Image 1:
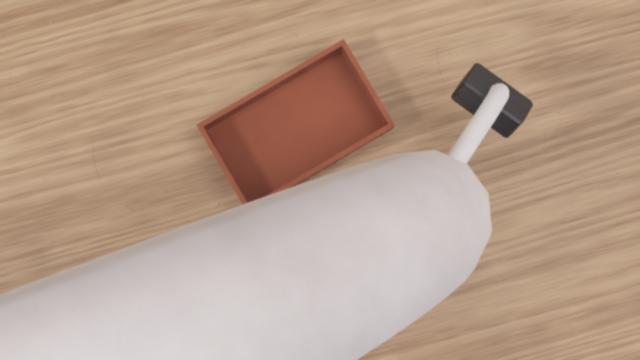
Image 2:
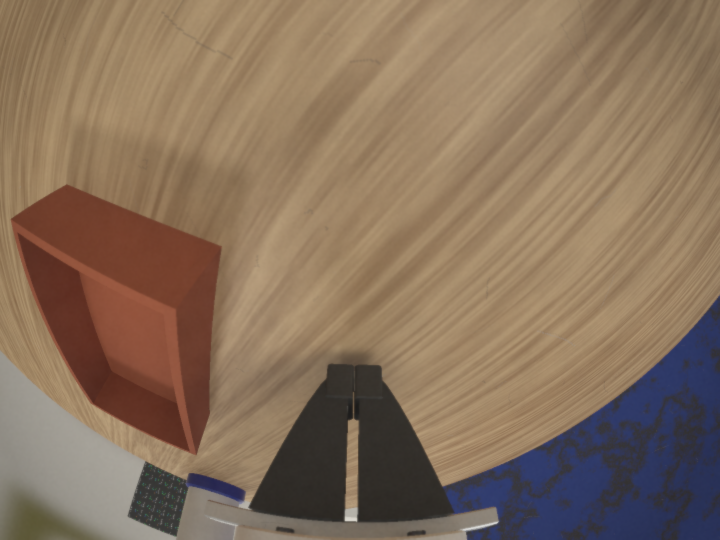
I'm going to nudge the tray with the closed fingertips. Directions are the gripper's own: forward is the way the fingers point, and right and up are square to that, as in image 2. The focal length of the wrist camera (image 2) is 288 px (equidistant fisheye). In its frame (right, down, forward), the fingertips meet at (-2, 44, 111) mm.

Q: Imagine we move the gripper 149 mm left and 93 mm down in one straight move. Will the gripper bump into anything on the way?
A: Yes.

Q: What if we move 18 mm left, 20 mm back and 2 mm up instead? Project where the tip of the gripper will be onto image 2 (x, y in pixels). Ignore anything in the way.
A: (303, 416)

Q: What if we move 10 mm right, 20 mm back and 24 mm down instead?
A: (376, 444)

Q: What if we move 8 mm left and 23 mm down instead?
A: (335, 404)
